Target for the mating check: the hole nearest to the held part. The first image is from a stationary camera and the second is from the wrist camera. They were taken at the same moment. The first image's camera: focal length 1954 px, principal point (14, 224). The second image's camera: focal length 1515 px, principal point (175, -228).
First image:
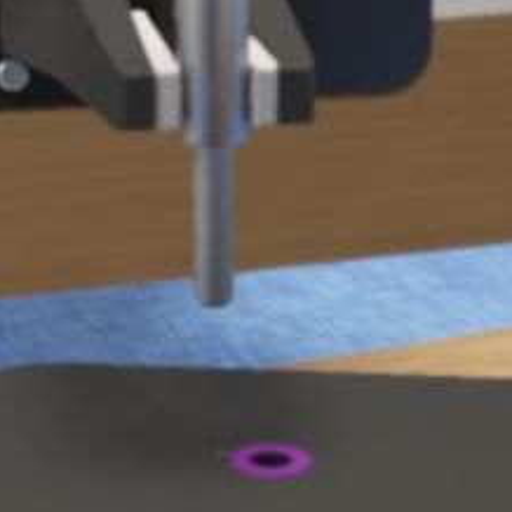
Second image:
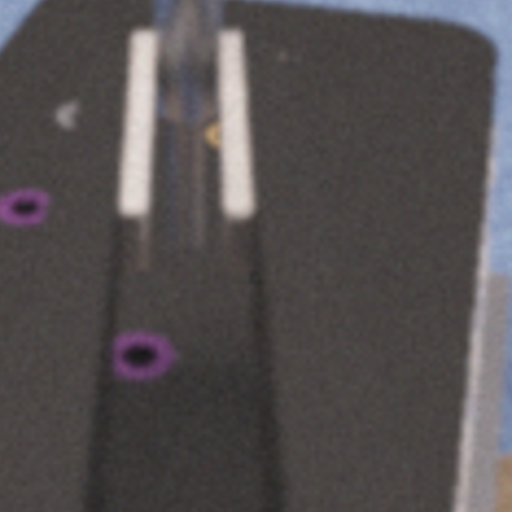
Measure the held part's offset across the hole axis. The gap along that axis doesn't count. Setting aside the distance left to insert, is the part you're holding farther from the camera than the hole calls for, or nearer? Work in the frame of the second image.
Nearer
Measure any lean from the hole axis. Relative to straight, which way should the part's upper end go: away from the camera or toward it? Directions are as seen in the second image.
Its upper end should go toward the camera.
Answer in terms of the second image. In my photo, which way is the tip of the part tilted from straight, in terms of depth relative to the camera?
Toward the camera
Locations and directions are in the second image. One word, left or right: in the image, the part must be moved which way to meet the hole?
left
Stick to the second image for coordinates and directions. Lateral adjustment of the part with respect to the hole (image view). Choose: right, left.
Left
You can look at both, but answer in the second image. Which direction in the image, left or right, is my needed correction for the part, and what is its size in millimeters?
Left, 5.5 mm
